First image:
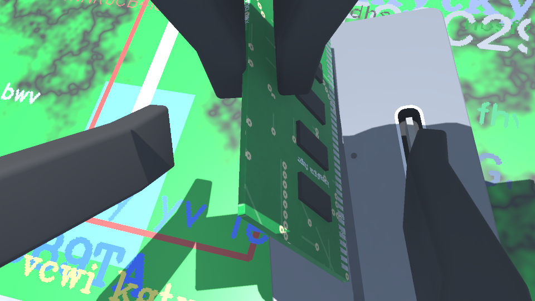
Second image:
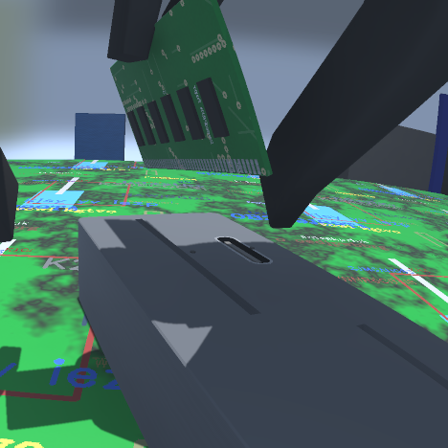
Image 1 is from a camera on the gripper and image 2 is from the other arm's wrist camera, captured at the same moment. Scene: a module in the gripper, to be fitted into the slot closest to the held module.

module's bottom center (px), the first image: (334, 123)
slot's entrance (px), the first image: (340, 157)
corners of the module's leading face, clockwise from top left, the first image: (324, 13), (328, 11), (348, 272), (342, 273)
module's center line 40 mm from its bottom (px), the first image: (259, 40)
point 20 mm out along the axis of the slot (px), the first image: (335, 131)
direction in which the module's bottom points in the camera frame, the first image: [0.53, 0.45, 0.72]
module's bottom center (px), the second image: (189, 169)
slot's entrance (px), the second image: (181, 253)
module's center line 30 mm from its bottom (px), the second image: (159, 81)
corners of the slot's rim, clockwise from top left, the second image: (135, 219), (142, 219), (259, 311), (248, 313)
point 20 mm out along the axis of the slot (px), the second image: (185, 195)
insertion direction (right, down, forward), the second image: [-0.04, 0.93, 0.37]
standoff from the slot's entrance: 28.9 mm
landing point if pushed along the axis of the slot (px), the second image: (183, 254)
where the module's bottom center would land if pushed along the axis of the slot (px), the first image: (341, 162)
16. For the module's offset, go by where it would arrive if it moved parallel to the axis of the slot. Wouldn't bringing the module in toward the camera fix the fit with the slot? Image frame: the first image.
No
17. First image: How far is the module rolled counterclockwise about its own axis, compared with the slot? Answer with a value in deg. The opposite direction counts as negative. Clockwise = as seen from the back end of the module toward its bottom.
-1
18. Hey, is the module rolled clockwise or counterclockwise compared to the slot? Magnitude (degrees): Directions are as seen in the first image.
clockwise, 1°
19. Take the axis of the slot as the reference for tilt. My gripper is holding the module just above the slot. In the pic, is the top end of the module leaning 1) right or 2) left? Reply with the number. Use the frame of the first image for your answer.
2
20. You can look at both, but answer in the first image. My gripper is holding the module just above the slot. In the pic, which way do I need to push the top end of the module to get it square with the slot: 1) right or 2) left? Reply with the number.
1
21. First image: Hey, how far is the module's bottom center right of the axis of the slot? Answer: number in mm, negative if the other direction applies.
0.0
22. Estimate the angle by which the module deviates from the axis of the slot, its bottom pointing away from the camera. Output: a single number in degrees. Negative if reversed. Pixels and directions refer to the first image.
-9
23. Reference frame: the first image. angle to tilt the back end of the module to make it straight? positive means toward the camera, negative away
+9°
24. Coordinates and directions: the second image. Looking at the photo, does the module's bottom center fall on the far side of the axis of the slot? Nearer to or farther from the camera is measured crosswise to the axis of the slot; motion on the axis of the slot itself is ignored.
no
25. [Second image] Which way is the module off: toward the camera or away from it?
Toward the camera, 1.5 mm.
